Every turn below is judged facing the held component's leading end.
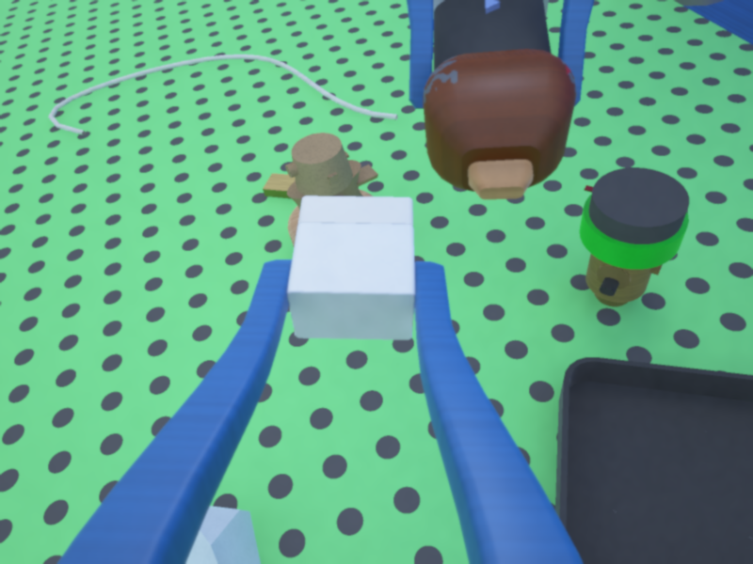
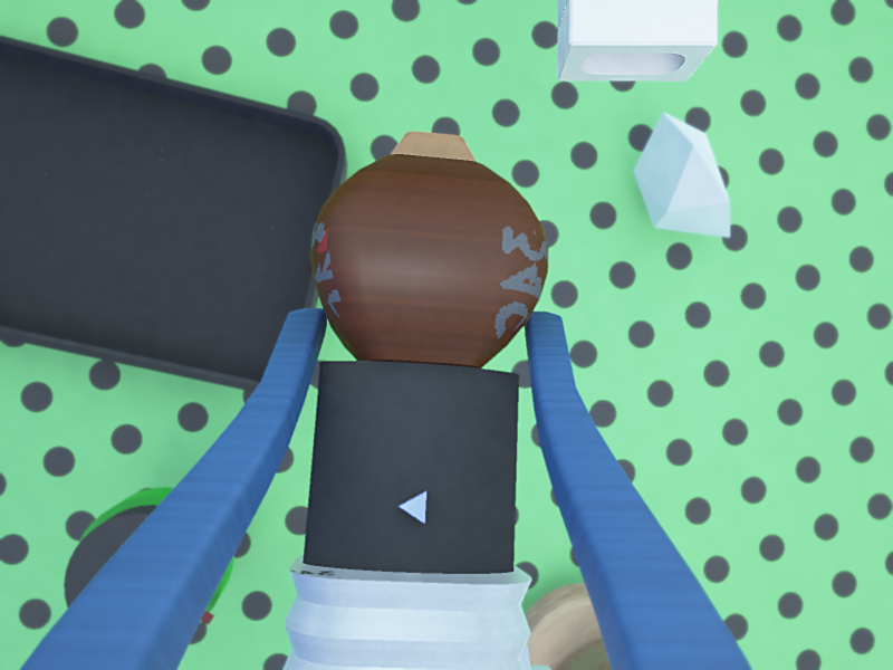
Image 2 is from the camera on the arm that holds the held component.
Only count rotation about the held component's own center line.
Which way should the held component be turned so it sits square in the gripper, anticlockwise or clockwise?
Clockwise
